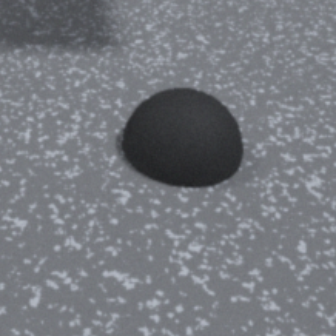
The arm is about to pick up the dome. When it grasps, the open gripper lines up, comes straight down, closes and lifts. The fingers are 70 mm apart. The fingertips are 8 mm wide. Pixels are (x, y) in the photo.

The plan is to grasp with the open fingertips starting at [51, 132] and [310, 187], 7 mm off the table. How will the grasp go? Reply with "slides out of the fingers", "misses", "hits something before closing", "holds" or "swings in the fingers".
slides out of the fingers
